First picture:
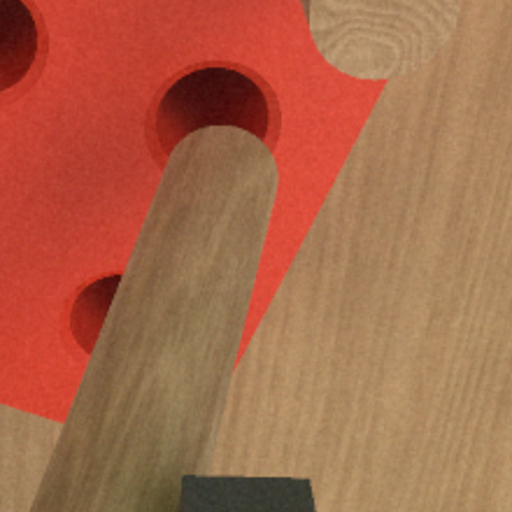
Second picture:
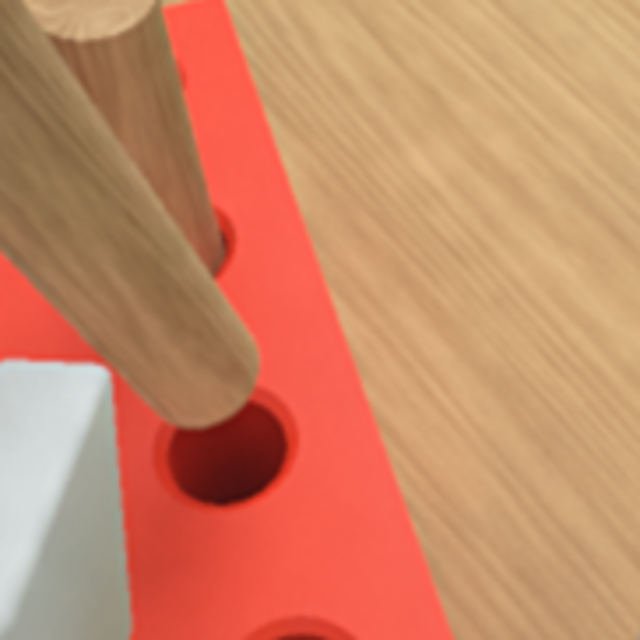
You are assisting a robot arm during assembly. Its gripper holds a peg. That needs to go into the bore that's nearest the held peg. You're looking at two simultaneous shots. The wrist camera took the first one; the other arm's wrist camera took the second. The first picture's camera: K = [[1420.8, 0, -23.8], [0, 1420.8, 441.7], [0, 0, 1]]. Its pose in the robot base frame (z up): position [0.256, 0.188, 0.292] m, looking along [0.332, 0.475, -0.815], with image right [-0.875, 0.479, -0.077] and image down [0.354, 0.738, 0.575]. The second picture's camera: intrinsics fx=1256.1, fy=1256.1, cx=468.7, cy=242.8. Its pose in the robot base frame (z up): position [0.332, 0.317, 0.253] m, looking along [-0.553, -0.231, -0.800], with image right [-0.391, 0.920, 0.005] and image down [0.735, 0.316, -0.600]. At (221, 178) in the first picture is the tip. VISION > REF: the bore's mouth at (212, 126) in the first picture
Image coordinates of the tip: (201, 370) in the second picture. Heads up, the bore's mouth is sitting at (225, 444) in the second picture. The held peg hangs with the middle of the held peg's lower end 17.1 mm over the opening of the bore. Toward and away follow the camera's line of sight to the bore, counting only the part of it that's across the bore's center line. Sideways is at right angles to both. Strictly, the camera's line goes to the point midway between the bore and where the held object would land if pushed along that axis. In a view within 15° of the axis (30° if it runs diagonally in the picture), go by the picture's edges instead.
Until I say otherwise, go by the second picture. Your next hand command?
Swing the peg's tail end 10° right and 4° farther from the camera, pivoting on its tip. Then guide it straight in.
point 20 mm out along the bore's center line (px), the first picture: (222, 191)
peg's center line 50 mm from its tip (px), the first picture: (150, 401)
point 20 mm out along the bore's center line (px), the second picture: (198, 359)
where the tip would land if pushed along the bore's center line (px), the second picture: (224, 442)
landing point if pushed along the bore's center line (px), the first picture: (213, 123)
